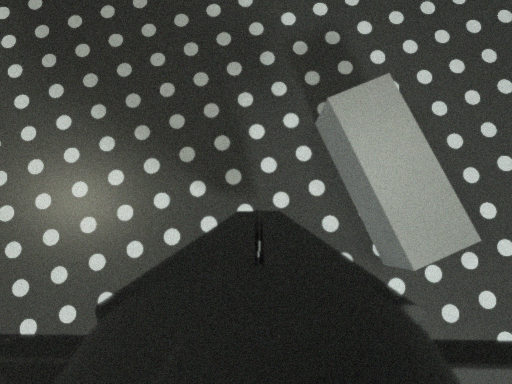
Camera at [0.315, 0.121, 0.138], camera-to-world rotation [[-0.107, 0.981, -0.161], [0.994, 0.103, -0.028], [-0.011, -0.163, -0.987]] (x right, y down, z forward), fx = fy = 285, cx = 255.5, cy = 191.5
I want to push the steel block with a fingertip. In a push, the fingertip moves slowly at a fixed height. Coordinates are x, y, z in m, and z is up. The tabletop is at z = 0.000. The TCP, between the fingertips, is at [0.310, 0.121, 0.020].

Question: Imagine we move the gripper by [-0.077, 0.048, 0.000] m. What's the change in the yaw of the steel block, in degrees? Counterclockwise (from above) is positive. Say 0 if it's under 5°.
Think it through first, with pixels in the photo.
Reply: The push goes from [259, 227] to [382, 67].
In the photo, it goes mostly up.
The center of mass is at [386, 173]. Projected to the push's height, it's at [393, 170].
The push's line passes left of the center of mass.
Pushing up, left of the center of mass, turns it clockwise.
Answer: -43

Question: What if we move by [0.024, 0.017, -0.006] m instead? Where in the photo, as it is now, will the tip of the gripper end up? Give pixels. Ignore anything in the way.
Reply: [292, 289]

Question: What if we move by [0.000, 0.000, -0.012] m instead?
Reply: [260, 228]

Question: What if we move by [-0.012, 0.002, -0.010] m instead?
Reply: [265, 202]

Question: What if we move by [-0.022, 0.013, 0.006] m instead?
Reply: [297, 175]
